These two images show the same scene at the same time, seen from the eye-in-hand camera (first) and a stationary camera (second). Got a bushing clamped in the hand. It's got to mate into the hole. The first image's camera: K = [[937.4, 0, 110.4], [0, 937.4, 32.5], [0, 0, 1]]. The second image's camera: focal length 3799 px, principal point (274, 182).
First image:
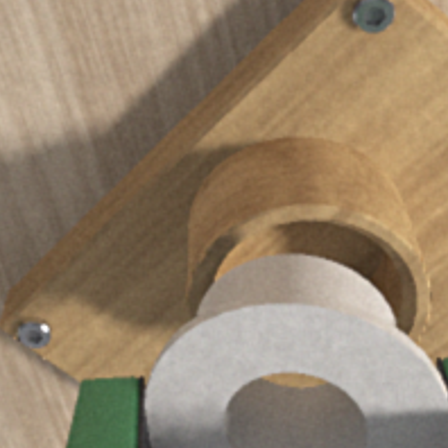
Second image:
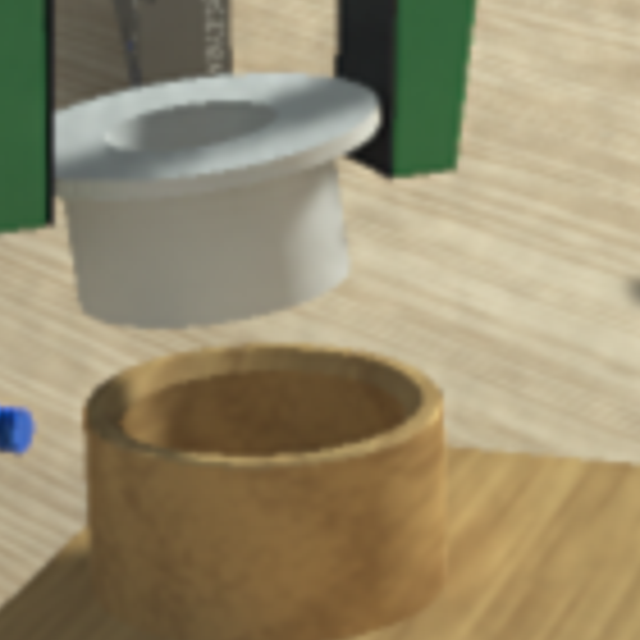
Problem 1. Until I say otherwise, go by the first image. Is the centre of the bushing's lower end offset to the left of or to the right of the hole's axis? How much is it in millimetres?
2.7 mm left
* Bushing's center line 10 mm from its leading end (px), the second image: (201, 195)
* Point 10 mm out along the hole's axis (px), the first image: (314, 350)
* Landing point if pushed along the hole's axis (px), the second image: (218, 392)
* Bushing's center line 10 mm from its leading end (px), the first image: (294, 385)

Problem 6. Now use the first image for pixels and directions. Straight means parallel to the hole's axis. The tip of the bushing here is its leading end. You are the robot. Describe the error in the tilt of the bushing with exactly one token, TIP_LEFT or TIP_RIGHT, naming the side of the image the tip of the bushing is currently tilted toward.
TIP_RIGHT

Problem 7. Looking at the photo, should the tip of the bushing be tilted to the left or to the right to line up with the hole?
To the left.

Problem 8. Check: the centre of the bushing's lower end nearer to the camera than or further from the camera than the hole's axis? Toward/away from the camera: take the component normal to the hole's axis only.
Nearer

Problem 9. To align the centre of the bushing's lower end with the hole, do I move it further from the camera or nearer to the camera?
Further

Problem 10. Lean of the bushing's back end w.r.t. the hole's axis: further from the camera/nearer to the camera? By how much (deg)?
4° nearer

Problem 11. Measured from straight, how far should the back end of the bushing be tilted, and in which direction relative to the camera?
4°, away from the camera
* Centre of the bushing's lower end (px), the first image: (294, 337)
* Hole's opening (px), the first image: (307, 305)
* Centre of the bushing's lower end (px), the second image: (214, 283)
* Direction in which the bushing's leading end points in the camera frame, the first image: [0.18, -0.37, 0.91]
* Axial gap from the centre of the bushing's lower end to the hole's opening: 12.5 mm
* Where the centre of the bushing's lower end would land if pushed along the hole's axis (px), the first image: (287, 282)
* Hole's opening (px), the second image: (263, 400)
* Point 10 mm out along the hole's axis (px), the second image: (260, 312)

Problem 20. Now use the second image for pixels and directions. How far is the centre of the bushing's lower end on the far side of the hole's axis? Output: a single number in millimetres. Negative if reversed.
3.2

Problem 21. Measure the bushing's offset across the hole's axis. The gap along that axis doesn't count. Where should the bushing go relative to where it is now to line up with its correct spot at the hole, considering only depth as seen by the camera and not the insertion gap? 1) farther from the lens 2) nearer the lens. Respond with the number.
2
